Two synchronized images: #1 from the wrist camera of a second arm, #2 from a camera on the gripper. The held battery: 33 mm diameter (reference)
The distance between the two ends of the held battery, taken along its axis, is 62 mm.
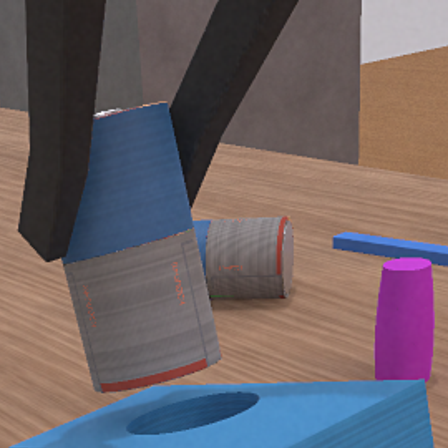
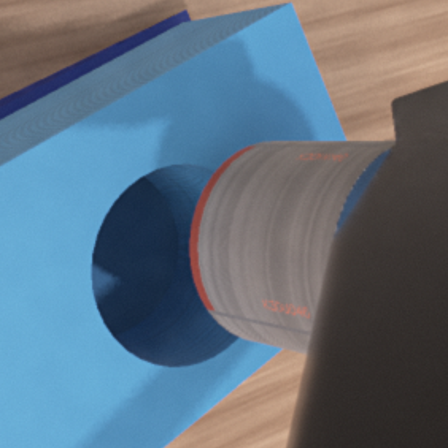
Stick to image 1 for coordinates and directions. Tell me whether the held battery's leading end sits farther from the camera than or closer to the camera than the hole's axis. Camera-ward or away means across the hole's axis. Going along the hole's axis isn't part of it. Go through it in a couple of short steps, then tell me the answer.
Image 1: tip at x=157, y=374, hole at x=192, y=412
Image 2: tip at x=273, y=242, hole at x=186, y=266
Let g be the gap along the axis, d the offset away from image 1's camera, and s the offset to the right in image 1
s ≈ -6.3 mm
In image 1 it looks 11.3 mm out along the axis: 0.98 g + 0.21 d = 11.3
In image 2 it looks 13.0 mm out along the axis: 0.53 g + 0.85 d + 0.01 s = 13.0
Solving: g = 9.5 mm, d = 9.4 mm
Answer: farther
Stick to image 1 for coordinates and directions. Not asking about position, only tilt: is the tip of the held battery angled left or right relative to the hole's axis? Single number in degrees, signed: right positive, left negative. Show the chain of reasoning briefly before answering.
Tip at x=157, y=374
50 mm back along its center line: x=110, y=169
If it were straight, that would be at x=111, y=168
The difference has a component of 1.9 px left
At about 4.23 px/mm, that's 1.9 / 4.23 = 0.4 mm
Its back end leans asin(0.4 / 50) = 0° that way
Answer: 0
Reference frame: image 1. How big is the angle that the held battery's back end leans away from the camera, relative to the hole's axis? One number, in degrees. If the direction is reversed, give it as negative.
+2
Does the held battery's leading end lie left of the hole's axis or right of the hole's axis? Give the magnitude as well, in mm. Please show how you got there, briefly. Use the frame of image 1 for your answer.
Tip at x=157, y=374, hole at x=192, y=412
Gap along the axis ≈ 9.5 mm
Pushed straight in, it lands at x=165, y=410
Its miss has a component of 25.2 px left
Scale that way ≈ 4.02 px/mm
Offset = 25.2 / 4.02 = 6.3 mm
Answer: 6.3 mm left
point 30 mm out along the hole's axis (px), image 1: x=165, y=291
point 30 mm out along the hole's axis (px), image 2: x=299, y=287
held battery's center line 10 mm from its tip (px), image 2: x=313, y=247
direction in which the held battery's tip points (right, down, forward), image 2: [-0.68, -0.09, 0.72]
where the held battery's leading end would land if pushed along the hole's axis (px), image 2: x=240, y=237
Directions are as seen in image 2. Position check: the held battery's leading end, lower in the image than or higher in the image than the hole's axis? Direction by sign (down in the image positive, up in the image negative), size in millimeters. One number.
-6.1
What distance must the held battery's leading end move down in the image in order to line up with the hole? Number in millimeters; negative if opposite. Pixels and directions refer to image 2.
+6.1
